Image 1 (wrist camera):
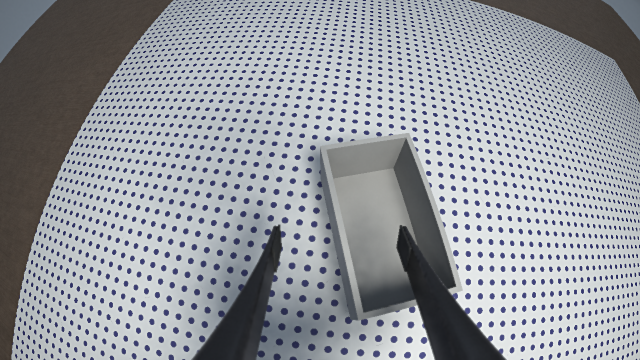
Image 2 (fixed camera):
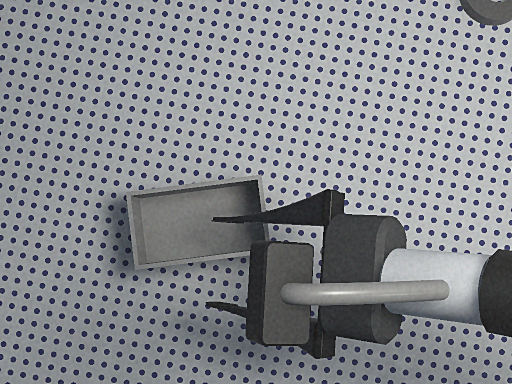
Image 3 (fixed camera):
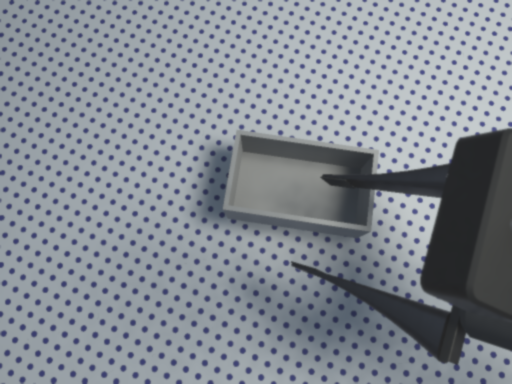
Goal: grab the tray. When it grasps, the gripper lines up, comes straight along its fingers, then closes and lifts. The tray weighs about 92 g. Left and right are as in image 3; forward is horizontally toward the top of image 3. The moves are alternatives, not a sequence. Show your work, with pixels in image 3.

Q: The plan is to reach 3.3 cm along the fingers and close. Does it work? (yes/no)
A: Open fingertips: (266, 254) and (294, 177)
Their height above the table: 4.4 cm
Way in: clear.
The fingers overlap it by 2.2 cm from their tips.
Width at the pads: 0.8 cm
Once gripped, the pads press on it head-on.
Weight: about 92 g
Center of mass: (298, 187)
The pads can hold that.
Answer: yes

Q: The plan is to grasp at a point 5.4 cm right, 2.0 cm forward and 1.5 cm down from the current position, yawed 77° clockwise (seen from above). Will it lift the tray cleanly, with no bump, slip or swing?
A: Open fingertips: (329, 196) and (413, 206)
Their height above the table: 5.0 cm
Way in: clear.
The fingers overlap it by 1.3 cm from their tips.
Width at the pads: 0.3 cm
Once gripped, the pads press on it head-on.
Weight: about 92 g
Center of mass: (298, 187)
The pads can hold that.
Answer: Yes

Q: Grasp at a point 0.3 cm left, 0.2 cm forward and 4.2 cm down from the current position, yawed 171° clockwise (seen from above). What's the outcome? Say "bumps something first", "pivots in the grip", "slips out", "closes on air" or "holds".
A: Open fingertips: (295, 264) and (309, 188)
Their height above the table: 2.3 cm
Way in: clear.
The fingers overlap it by 5.5 cm from their tips.
Width at the pads: 0.4 cm
Once gripped, the pads press on it head-on.
Weight: about 92 g
Center of mass: (298, 187)
The pads can hold that.
Answer: holds

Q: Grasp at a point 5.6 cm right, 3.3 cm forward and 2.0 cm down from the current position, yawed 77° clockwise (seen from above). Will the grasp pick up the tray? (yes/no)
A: Open fingertips: (331, 182) and (412, 192)
Their height above the table: 4.5 cm
Way in: clear.
The fingers overlap it by 2.1 cm from their tips.
Width at the pads: 0.3 cm
Once gripped, the pads press on it head-on.
Weight: about 92 g
Center of mass: (298, 187)
The pads can hold that.
Answer: yes

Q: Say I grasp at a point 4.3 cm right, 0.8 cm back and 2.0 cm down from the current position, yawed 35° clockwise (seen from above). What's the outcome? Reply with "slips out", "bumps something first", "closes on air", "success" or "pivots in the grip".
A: Open fingertips: (325, 258) and (392, 210)
Their height above the table: 4.5 cm
Way in: clear.
The fingers overlap it by 0.6 cm from their tips.
They meet a corner or a slope.
That's too steep for friction to hold.
Answer: slips out
